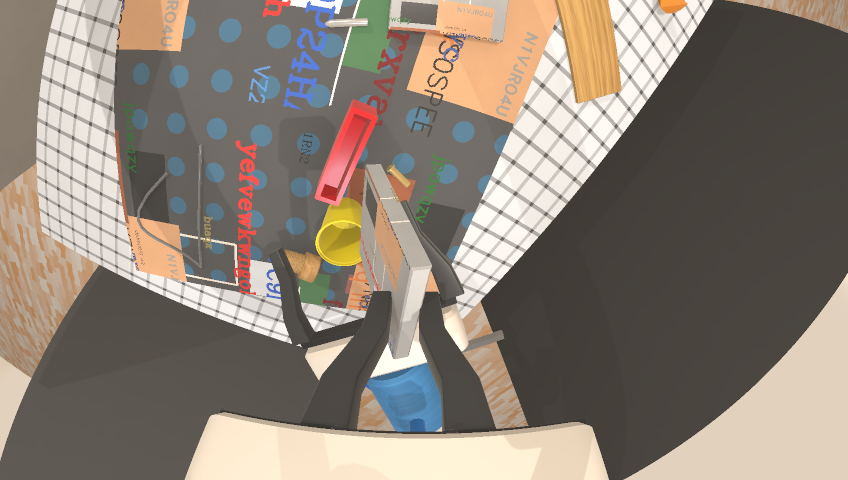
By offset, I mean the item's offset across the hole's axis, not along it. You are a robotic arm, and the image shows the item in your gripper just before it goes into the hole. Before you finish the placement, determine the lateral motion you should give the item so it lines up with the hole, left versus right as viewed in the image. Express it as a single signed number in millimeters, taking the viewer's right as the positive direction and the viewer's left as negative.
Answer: -19.3 mm

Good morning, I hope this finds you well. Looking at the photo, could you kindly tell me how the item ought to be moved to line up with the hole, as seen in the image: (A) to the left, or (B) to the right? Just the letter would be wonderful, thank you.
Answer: A

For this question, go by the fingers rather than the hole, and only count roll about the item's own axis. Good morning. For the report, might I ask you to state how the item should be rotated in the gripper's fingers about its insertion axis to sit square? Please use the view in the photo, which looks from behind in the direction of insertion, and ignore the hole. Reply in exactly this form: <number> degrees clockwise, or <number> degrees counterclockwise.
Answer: 10 degrees counterclockwise

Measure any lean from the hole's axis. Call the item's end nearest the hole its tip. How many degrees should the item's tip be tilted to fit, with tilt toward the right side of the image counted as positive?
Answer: 11°

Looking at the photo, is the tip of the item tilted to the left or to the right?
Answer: To the left.

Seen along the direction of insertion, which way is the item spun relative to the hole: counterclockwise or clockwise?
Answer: It's spun counterclockwise.

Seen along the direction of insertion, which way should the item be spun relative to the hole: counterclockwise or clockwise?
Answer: It should be spun clockwise.

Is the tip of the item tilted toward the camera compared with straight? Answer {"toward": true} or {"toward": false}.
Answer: {"toward": true}

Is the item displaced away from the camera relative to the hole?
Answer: Yes
